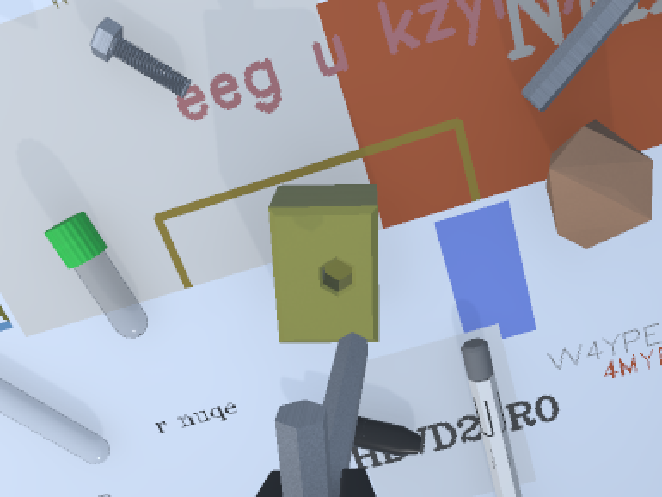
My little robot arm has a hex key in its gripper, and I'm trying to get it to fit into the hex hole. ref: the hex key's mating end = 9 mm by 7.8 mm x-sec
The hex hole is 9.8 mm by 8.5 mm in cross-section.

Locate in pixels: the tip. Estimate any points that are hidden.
(353, 345)

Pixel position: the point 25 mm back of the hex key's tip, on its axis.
(344, 391)

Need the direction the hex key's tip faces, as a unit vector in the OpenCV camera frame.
[0.07, -0.50, 0.86]

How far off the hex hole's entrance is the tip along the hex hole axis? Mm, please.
17.7 mm

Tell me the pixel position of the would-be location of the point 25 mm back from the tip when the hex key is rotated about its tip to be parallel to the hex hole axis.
(352, 388)

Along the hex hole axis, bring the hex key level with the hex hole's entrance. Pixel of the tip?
(354, 320)

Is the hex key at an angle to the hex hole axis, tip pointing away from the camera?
no

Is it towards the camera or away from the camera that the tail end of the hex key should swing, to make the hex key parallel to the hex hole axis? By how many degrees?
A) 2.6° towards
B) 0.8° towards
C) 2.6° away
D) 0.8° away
A

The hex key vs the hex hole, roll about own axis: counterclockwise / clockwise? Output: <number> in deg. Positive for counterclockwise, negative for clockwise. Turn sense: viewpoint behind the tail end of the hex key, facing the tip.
0.7

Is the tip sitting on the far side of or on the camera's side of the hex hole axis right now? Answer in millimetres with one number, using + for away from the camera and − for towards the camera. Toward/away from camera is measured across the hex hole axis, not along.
13.1

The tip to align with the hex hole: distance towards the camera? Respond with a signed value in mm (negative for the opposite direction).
13.1

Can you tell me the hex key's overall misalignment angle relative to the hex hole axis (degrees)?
5.0
